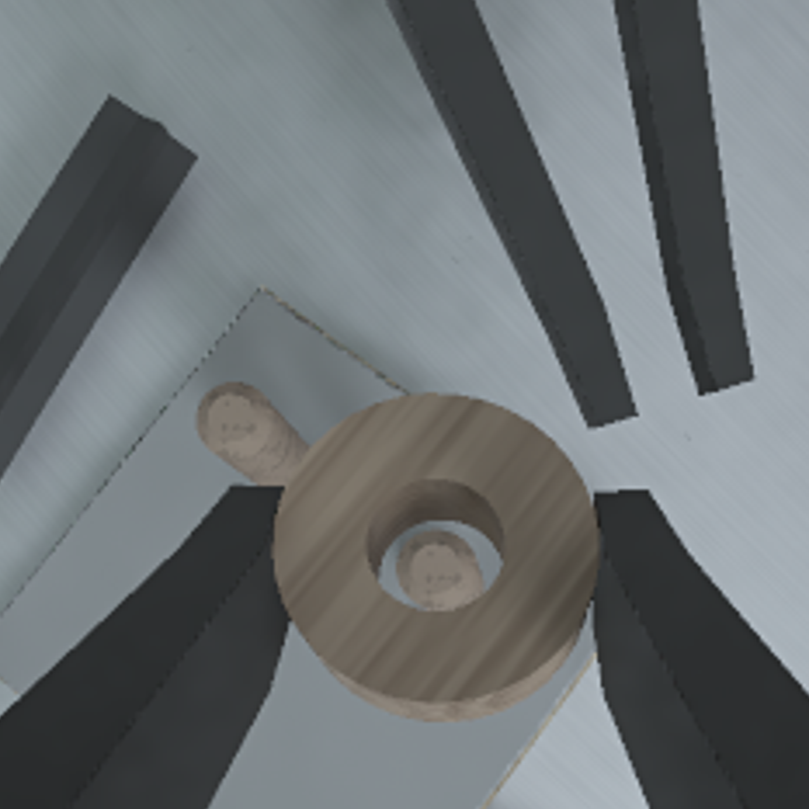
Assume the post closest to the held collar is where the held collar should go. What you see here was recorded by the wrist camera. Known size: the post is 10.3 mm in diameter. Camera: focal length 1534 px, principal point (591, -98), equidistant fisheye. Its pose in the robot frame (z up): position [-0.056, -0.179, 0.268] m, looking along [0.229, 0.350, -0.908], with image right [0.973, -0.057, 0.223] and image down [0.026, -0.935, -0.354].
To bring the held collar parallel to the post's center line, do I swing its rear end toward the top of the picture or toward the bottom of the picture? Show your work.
Leading end at (442, 579)
10 mm back along its center line: (438, 558)
If it were straight, that would be at (437, 574)
The difference has a component of 15.8 px toward the top of the picture
At about 10.16 px/mm, that's 15.8 / 10.16 = 1.6 mm
Its rear end leans asin(1.6 / 10) = 9° that way, so its leading end points toward the bottom of the picture
=> Down

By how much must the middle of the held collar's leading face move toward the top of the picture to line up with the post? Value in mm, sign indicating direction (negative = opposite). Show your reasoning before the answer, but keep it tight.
Leading end at (442, 579), post at (436, 568)
Gap along the axis ≈ 36.0 mm
Pushed straight on, it lands at (454, 594)
Its miss has a component of 25.1 px toward the bottom of the picture
Scale that way ≈ 7.8 px/mm
Offset = 25.1 / 7.8 = 3.2 mm
=> 3.2

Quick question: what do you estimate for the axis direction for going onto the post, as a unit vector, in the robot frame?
[0.16, -0.13, -0.98]

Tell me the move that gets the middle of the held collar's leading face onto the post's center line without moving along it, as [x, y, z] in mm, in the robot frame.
[-2.0, 3.3, -0.8]
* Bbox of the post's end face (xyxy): [411, 544, 461, 592]
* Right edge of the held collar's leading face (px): (590, 582)
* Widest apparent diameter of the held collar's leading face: 296 px
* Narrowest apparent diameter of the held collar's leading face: 278 px
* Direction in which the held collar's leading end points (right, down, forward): [-0.05, 0.60, 0.79]
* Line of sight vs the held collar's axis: 12 degrees
